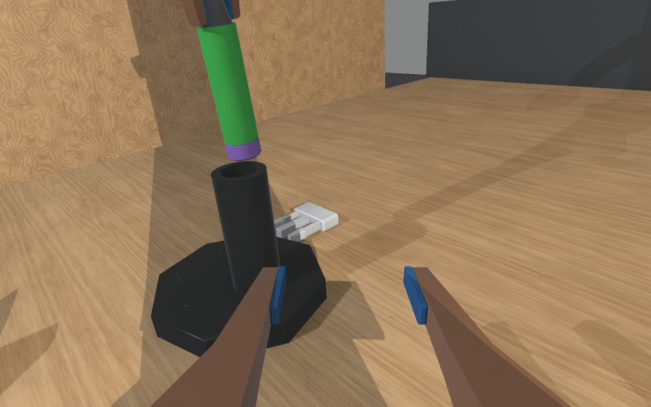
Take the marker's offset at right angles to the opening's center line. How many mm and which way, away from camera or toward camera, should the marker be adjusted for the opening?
15 mm toward the camera.

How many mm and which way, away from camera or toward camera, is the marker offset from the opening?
15 mm away from the camera.

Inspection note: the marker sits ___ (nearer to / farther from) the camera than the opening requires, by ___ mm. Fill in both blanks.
Farther from, 15 mm

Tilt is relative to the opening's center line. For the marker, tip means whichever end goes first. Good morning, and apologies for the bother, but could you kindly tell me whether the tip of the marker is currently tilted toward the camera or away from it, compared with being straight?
Away

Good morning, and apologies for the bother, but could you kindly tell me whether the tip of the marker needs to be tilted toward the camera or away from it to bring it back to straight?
Toward

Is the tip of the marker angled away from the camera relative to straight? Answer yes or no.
yes

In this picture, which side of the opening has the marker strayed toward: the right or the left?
It has strayed toward the right.

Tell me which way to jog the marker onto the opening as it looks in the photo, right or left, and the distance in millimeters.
Left, 4 millimeters

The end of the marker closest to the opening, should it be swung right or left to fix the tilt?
It should be swung left.
